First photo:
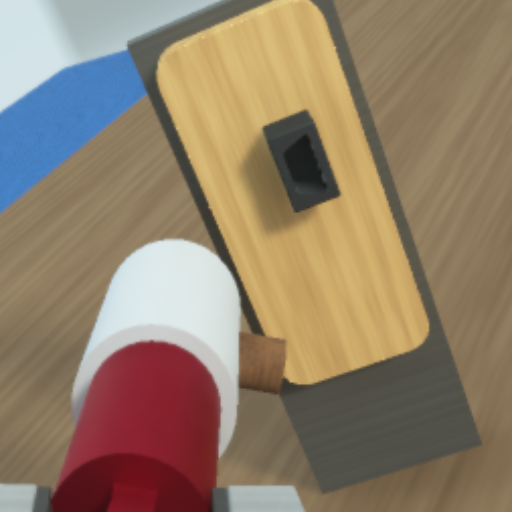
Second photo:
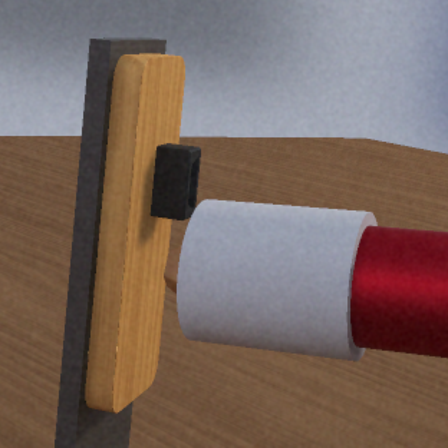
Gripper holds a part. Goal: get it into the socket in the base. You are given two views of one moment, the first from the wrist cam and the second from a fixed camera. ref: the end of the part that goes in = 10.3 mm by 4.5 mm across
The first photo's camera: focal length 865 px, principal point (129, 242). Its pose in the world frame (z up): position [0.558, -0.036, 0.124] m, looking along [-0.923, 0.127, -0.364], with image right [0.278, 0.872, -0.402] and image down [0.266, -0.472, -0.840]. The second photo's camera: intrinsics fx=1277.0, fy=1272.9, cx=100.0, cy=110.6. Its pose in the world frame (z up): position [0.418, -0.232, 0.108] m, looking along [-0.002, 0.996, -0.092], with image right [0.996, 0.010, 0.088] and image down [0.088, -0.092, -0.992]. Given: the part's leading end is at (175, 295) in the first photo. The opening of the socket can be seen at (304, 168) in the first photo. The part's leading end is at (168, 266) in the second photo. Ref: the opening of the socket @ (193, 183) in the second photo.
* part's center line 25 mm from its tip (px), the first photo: (160, 373)
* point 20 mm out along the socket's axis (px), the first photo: (326, 217)
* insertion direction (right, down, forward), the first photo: [0.03, -0.41, 0.91]
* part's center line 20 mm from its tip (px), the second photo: (281, 277)
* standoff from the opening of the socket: 4 mm
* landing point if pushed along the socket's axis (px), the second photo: (144, 262)
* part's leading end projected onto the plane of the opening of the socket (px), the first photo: (175, 283)
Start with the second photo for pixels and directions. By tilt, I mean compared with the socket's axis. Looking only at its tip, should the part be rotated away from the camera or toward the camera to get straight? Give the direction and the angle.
Toward the camera, 5.0°
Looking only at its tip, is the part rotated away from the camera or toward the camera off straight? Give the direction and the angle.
Away from the camera, 5.0°
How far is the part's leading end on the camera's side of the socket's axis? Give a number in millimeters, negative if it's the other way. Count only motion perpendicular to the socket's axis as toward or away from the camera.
24
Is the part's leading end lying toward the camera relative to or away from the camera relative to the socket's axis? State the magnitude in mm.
toward, 24 mm
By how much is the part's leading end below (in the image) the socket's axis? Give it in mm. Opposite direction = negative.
15
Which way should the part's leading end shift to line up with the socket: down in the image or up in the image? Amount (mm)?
up, 15 mm
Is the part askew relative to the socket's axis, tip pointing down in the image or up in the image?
down
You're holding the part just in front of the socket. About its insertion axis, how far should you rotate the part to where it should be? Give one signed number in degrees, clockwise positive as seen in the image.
-30.5°
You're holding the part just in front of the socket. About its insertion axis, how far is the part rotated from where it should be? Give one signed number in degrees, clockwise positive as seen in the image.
+30.5°
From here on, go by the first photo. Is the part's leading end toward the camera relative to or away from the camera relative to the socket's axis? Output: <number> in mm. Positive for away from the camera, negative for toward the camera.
15
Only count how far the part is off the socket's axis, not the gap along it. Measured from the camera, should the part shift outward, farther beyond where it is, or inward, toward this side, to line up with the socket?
Inward
